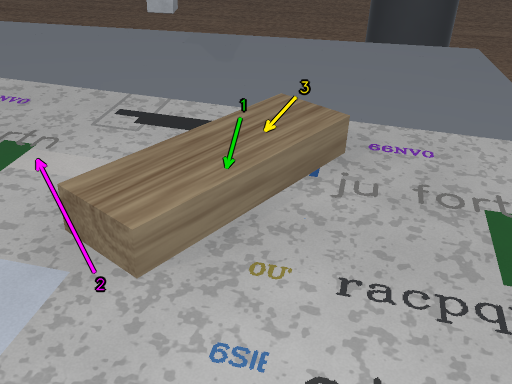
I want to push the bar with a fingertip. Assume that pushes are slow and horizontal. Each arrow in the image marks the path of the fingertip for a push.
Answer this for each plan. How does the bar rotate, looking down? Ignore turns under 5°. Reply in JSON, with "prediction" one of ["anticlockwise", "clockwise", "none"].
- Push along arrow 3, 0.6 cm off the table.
{"prediction": "none"}
